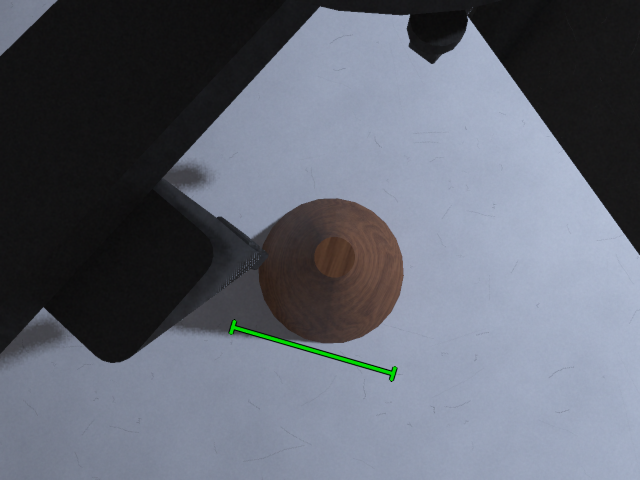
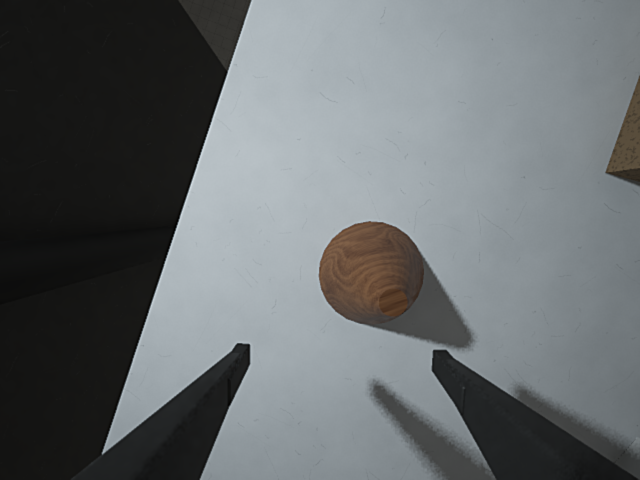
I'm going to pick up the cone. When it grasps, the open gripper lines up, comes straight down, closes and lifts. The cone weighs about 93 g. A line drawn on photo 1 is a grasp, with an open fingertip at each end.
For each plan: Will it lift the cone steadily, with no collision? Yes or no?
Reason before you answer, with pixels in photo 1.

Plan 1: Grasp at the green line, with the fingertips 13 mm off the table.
Open fingertips: (232, 327) and (393, 373)
Way in: clear.
Between the pads: nothing. They close 5 mm to the side of it.
Answer: No
